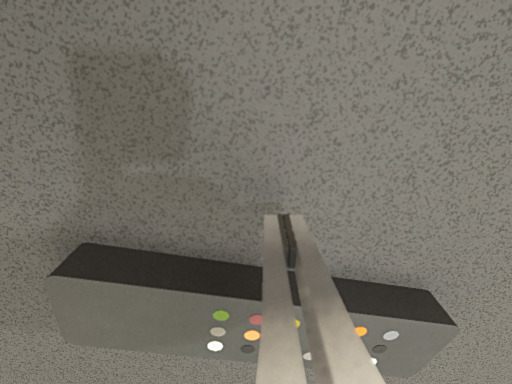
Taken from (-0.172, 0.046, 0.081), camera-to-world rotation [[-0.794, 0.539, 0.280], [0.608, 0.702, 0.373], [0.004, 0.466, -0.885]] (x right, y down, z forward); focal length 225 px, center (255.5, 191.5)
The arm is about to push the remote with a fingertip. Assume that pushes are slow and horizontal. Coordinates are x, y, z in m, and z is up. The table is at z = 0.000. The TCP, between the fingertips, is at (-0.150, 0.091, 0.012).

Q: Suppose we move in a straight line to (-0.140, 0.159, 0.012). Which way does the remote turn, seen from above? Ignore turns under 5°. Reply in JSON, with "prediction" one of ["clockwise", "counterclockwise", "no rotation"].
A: {"prediction": "clockwise"}

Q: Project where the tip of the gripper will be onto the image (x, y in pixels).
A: (341, 320)

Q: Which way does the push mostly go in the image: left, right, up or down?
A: down

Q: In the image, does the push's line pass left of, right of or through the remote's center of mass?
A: Right of it
